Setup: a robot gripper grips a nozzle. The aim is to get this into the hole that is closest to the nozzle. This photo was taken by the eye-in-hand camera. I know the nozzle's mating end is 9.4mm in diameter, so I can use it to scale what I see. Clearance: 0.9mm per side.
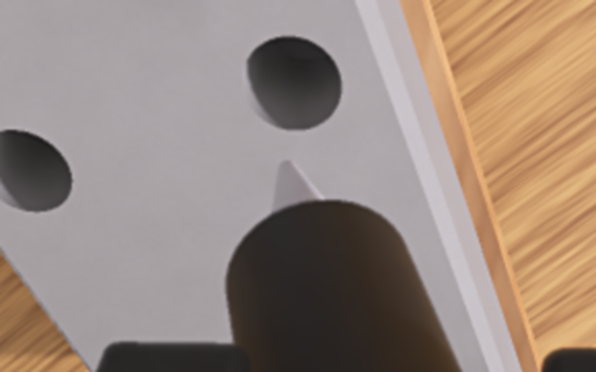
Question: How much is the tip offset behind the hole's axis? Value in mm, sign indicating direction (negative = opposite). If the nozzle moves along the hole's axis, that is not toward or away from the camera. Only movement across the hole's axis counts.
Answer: +1.8
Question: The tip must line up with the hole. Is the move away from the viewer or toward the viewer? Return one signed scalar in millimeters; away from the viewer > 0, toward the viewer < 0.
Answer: -1.8
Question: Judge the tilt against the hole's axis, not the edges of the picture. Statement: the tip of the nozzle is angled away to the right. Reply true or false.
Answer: false
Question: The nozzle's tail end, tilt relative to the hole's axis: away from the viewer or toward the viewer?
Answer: toward
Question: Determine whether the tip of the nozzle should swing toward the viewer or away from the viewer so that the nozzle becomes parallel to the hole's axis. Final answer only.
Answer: toward
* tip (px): [287, 168]
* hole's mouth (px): [292, 85]
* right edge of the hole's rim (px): [341, 97]
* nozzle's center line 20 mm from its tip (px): [318, 278]
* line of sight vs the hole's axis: 25°
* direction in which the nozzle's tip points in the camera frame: [-0.22, -0.62, 0.75]
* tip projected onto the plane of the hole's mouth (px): [299, 102]
